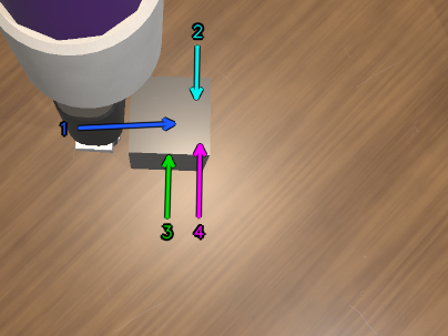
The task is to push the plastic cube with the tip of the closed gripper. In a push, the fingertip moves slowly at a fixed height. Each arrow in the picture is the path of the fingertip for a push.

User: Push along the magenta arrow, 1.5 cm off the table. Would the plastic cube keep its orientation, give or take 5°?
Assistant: No.
